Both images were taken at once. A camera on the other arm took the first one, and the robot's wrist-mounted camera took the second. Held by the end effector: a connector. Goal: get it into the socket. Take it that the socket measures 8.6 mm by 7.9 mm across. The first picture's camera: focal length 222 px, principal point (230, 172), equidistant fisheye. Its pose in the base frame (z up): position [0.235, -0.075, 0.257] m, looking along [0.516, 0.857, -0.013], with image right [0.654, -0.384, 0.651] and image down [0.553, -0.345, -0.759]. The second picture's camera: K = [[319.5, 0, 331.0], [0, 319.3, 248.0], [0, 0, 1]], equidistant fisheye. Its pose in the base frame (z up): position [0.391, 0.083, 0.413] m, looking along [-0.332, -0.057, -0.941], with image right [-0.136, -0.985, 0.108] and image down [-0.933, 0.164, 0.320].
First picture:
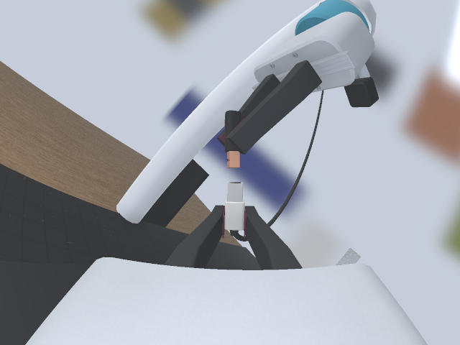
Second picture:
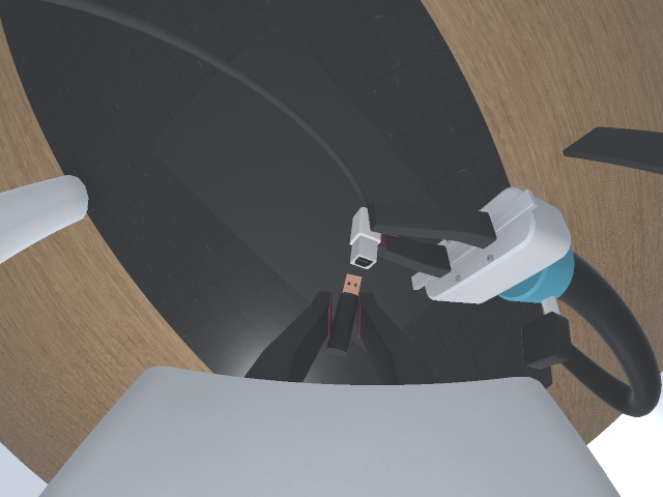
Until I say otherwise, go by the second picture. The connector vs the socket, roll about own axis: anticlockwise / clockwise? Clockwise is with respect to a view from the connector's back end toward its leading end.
Anticlockwise

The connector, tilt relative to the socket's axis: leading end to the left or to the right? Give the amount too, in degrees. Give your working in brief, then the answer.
Leading end at (353, 278)
30 mm back along its center line: (341, 329)
If it were straight, that would be at (347, 330)
The difference has a component of 5.7 px to the left
At about 2.03 px/mm, that's 5.7 / 2.03 = 2.8 mm
Its back end leans asin(2.8 / 30) = 5° that way, so its leading end points to the right
So: Right, 5 deg

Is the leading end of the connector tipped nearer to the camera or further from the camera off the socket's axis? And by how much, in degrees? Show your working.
If it were straight, the connector would be seen about 61° from end-on
It's seen about 60° from end-on
Its back end leans 61 - 60 = 1° nearer to the camera, so its leading end points further from the camera
So: Further, 1 deg

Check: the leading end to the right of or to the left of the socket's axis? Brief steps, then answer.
Leading end at (353, 278), socket at (363, 262)
Gap along the axis ≈ 10.6 mm
Pushed straight in, it lands at (355, 261)
Its miss has a component of 7.3 px to the left
Scale that way ≈ 1.8 px/mm
Offset = 7.3 / 1.8 = 4.1 mm
So: Left

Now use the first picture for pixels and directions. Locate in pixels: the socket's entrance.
(235, 182)

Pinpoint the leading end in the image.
(232, 167)

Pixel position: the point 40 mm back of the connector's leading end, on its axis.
(233, 115)

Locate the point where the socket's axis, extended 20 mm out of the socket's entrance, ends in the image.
(235, 154)

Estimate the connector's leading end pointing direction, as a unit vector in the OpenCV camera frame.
[0.00, 1.00, -0.05]

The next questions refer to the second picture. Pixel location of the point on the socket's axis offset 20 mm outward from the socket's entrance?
(359, 294)

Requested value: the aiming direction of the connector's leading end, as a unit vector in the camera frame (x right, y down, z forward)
[0.23, -0.79, 0.56]

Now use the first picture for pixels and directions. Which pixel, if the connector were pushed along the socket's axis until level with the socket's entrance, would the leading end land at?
(232, 182)
